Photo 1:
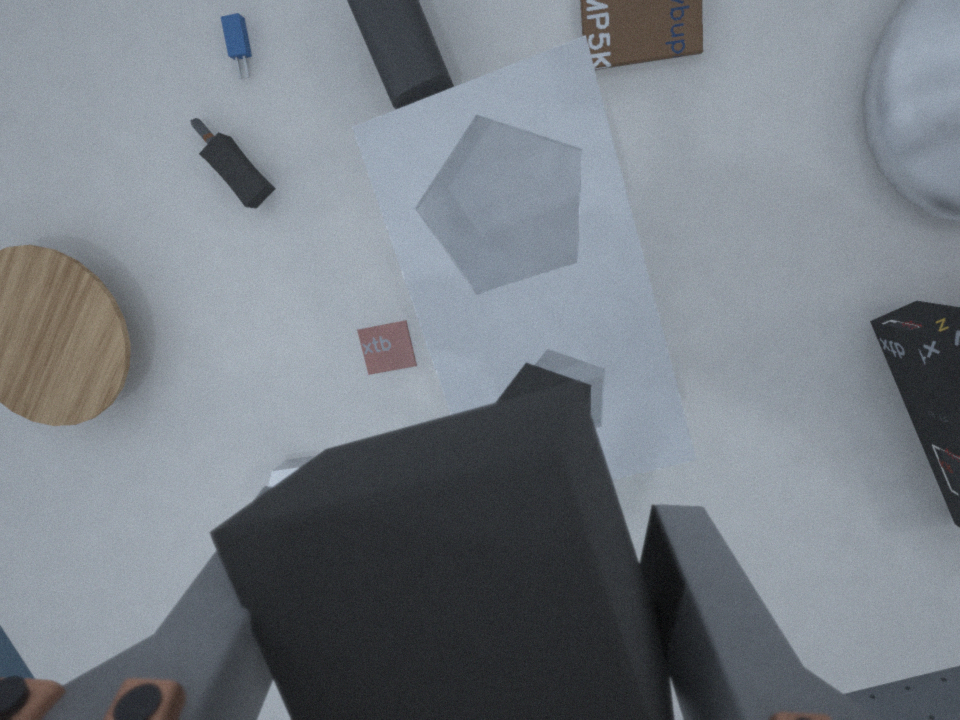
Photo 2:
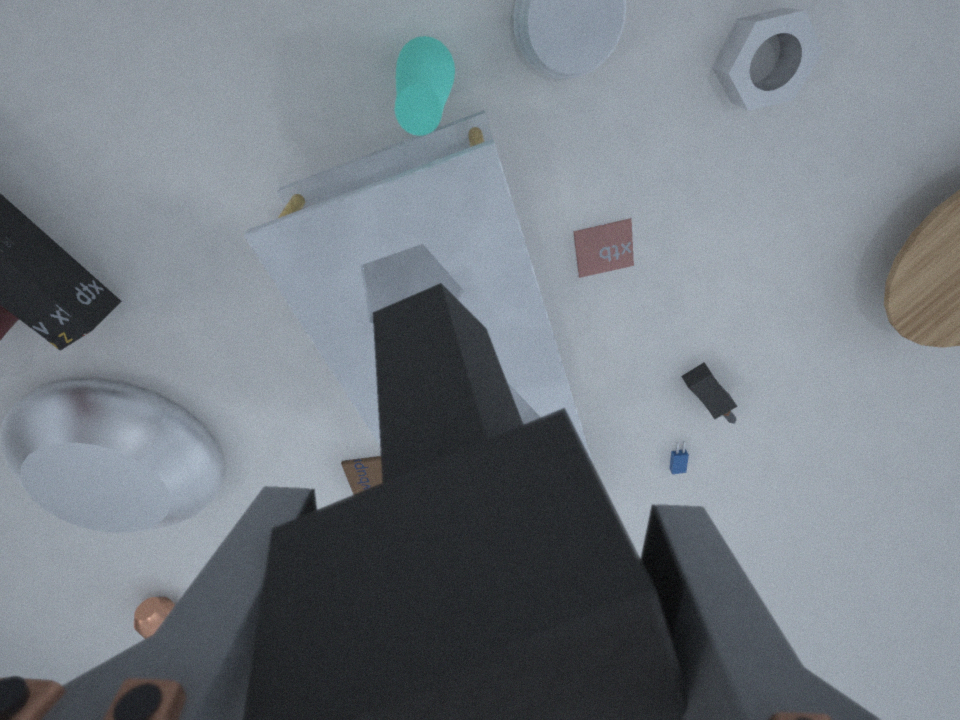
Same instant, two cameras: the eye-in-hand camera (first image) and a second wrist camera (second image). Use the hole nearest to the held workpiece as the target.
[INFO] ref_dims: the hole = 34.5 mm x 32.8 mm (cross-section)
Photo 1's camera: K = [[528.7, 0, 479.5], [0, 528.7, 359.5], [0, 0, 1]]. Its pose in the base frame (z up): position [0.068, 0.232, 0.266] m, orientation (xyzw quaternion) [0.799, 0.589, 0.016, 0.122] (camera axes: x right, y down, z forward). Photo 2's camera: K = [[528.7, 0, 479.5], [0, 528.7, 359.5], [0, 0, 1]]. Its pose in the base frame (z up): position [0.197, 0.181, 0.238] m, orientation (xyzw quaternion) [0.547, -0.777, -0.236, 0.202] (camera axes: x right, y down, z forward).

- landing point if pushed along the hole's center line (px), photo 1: (543, 393)
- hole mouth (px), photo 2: (409, 293)
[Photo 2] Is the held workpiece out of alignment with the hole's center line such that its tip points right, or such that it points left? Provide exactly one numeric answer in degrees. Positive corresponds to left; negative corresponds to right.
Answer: 8
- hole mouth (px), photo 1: (561, 396)
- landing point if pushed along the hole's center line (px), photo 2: (429, 295)
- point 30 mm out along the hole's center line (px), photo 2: (404, 344)
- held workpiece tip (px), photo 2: (427, 336)
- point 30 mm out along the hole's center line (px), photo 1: (565, 424)
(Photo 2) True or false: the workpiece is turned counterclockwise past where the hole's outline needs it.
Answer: True
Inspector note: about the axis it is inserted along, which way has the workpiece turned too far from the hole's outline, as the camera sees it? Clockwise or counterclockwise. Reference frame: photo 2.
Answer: counterclockwise
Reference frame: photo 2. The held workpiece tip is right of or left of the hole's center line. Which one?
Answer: right
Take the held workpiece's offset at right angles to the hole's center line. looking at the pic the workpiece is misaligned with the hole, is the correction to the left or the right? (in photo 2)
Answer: to the left
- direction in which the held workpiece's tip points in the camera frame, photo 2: [-0.19, -0.57, 0.80]
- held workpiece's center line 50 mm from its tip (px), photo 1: (513, 486)
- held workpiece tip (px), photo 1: (543, 415)
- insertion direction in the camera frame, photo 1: [0.12, -0.21, 0.97]
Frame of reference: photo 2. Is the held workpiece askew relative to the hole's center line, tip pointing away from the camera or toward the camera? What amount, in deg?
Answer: away, 2°
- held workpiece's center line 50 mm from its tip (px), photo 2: (452, 458)
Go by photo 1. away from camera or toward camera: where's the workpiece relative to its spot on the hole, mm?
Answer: toward camera, 1.5 mm
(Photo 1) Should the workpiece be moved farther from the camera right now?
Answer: Yes
